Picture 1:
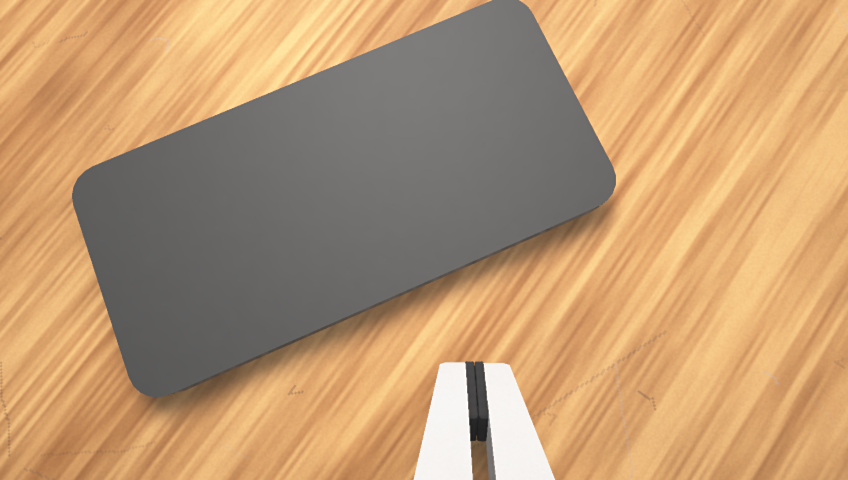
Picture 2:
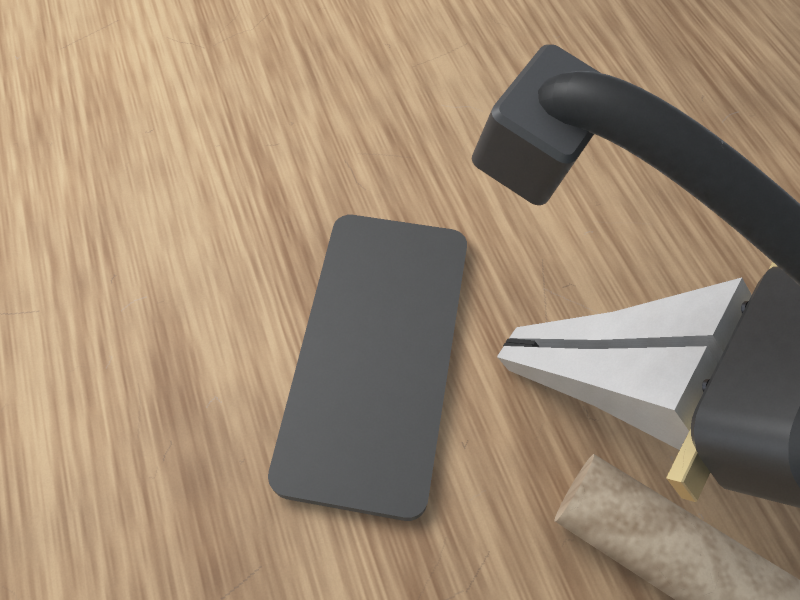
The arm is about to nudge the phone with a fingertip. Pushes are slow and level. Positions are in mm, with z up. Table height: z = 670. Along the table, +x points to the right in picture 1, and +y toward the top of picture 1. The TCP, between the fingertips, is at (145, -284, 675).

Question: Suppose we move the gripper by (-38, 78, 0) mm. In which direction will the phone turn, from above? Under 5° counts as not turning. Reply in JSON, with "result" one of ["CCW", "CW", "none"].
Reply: {"result": "CCW"}
